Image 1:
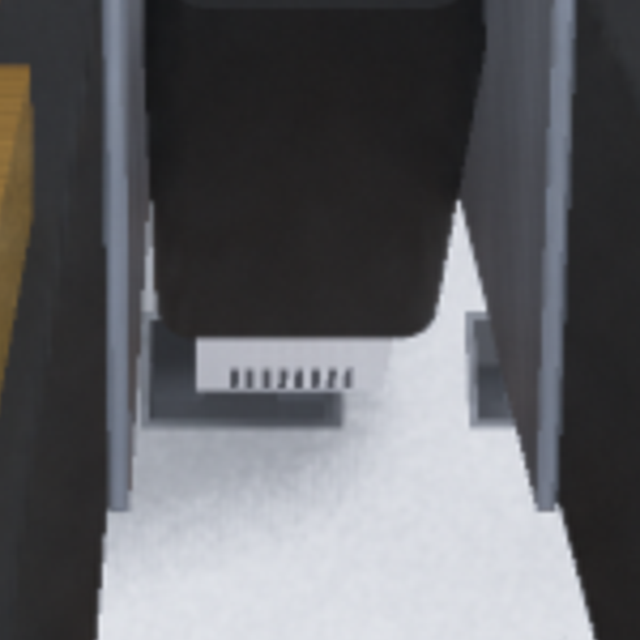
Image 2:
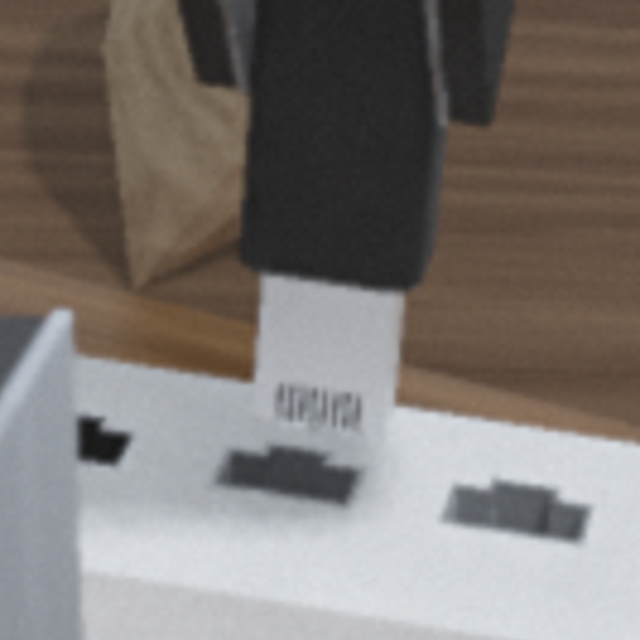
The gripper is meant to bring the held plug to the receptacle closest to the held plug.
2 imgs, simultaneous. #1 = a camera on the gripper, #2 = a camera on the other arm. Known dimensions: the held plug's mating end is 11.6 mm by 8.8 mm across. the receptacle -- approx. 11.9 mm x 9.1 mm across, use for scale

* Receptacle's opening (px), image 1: (241, 369)
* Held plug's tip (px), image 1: (289, 341)
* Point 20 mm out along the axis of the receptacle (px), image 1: (245, 245)
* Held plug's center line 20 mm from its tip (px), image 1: (297, 209)
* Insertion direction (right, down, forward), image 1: [0.00, 0.46, 0.89]
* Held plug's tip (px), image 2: (323, 414)
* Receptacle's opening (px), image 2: (288, 477)
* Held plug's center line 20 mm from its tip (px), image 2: (341, 205)
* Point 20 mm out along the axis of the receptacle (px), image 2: (304, 274)
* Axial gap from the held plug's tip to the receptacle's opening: 7 mm
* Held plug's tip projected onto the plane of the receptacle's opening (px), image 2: (317, 487)
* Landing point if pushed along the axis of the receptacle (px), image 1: (286, 383)
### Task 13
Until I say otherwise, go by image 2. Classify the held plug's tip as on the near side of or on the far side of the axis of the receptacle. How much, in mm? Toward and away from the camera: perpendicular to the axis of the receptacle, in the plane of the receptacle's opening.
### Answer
1 mm to the near side
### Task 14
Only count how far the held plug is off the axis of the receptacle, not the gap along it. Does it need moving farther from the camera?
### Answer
Yes.
